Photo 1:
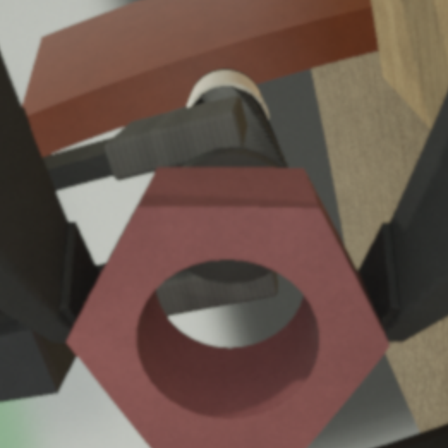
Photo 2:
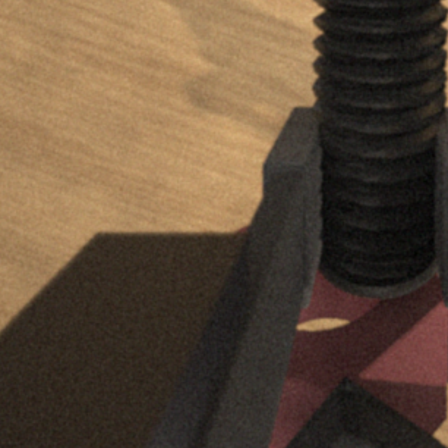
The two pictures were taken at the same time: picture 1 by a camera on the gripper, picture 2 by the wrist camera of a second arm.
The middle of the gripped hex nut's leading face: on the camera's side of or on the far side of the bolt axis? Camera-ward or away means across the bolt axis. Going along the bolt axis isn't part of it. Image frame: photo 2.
Camera's side
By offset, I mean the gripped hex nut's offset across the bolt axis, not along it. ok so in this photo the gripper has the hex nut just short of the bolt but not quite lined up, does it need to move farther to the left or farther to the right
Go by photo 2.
farther to the right
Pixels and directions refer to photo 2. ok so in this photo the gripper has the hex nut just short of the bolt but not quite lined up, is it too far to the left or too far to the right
too far to the left
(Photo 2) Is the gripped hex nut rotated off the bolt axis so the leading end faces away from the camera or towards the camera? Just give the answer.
Away
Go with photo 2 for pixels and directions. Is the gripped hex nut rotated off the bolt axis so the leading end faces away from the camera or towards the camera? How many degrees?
Away, 2°
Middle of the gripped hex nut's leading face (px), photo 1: (230, 281)
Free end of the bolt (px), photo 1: (231, 220)
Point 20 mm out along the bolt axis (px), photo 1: (233, 269)
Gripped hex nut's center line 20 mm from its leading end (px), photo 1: (227, 343)
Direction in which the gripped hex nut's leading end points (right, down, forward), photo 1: [0.03, -0.47, 0.88]
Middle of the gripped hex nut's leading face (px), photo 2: (321, 266)
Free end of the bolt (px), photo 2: (377, 247)
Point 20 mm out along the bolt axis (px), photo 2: (375, 352)
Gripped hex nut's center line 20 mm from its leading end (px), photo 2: (321, 377)
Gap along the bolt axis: 1.7 mm
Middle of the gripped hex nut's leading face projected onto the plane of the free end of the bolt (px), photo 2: (321, 257)
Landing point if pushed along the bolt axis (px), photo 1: (229, 277)
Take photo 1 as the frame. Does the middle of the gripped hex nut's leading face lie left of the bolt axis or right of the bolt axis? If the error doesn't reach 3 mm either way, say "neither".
neither
